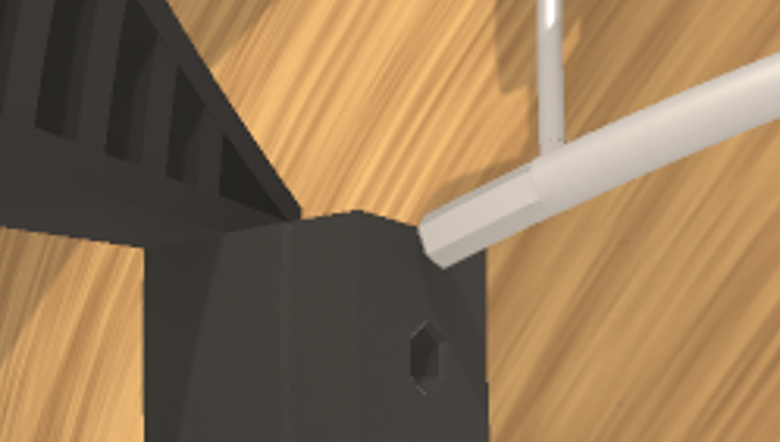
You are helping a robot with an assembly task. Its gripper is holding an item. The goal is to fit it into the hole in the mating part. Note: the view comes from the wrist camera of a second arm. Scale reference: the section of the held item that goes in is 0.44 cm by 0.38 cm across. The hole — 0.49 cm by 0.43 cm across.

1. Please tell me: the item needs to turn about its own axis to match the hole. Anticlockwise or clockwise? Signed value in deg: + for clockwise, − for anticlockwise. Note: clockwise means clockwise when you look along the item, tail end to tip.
8
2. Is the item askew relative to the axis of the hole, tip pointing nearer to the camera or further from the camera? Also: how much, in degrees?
Nearer, 6°
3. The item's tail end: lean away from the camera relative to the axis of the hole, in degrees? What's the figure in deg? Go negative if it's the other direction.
6
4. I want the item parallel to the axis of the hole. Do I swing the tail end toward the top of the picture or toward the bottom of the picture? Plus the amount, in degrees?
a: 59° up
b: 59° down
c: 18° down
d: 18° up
c
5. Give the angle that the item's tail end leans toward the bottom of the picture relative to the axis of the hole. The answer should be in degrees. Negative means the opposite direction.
-18
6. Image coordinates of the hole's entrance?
(428, 359)
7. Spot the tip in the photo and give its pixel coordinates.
(431, 243)
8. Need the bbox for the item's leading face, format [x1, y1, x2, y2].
[416, 218, 445, 268]
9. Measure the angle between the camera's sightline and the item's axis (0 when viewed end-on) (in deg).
67°
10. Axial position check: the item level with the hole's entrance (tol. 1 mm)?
Yes
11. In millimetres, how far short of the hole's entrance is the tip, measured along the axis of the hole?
0.7 mm
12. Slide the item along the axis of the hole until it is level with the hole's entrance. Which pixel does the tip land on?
(423, 244)
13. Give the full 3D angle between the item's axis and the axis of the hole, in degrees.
19°
